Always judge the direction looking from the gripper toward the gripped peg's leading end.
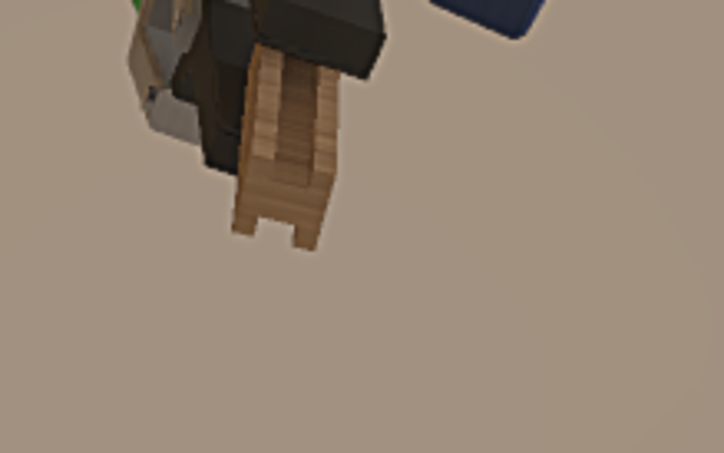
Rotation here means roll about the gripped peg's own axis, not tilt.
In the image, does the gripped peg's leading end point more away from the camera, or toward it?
Toward
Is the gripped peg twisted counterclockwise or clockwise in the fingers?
Clockwise
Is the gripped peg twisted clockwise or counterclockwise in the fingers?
Clockwise
